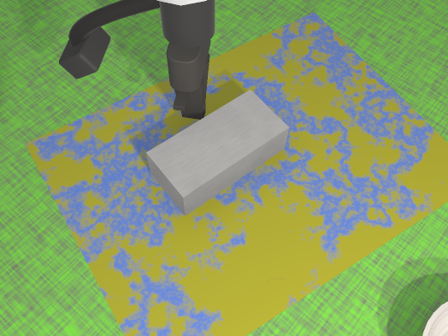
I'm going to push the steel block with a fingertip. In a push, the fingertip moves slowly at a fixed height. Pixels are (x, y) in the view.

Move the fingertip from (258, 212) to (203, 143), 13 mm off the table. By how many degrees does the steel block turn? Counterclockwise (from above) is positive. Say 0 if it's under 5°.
-35
